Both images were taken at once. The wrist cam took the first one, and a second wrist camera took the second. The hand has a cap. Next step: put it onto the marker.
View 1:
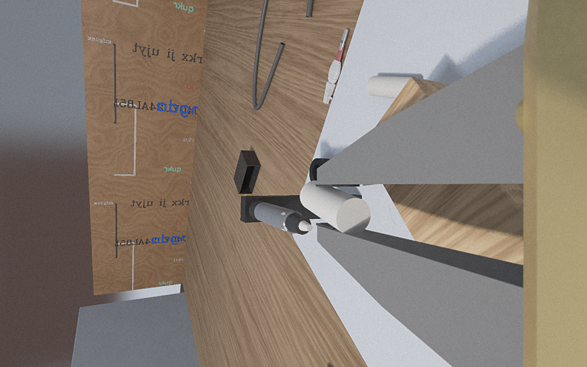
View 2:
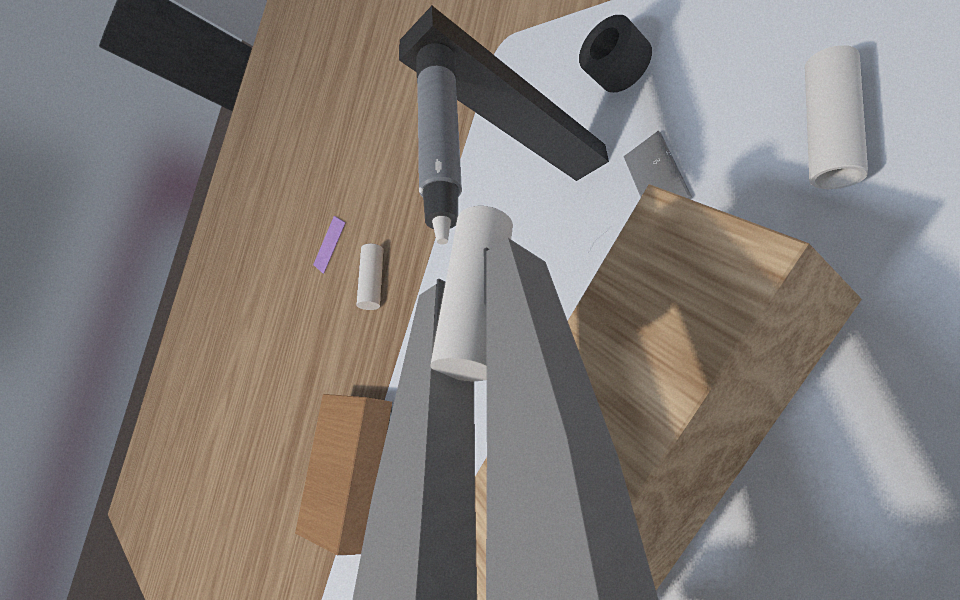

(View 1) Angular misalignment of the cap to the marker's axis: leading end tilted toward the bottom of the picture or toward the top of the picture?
up

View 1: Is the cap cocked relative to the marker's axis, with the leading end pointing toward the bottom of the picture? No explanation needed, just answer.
no

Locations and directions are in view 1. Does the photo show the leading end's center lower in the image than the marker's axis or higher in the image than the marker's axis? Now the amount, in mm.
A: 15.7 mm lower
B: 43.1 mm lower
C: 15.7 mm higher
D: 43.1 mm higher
C

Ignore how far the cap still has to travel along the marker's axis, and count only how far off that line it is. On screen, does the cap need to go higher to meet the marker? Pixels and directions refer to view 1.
No

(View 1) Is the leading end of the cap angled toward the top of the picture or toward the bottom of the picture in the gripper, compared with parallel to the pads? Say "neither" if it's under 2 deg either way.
up

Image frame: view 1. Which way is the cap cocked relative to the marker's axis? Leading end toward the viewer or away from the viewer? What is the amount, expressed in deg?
away, 7 deg

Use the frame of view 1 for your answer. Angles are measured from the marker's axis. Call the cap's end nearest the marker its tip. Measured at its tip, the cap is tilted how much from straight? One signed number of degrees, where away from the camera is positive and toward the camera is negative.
+7°

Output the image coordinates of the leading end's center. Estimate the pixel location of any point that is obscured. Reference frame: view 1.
(313, 195)

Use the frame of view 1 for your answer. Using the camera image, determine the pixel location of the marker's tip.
(309, 227)

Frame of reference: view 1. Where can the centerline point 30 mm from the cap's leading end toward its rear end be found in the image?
(341, 210)

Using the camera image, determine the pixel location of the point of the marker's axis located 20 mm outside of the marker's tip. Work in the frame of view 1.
(333, 236)

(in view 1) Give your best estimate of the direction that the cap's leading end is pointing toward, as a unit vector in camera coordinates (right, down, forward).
[-0.31, -0.17, 0.94]

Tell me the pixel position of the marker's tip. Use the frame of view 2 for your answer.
(442, 241)

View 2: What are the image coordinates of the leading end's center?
(485, 222)

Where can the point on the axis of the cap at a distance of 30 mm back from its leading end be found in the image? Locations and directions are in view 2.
(468, 330)

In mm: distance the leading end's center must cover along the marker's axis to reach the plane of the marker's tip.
2.0 mm

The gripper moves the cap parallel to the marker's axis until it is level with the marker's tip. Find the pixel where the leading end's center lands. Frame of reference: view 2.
(484, 215)

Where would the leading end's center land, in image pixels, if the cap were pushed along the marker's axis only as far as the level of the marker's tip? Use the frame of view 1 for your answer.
(311, 194)
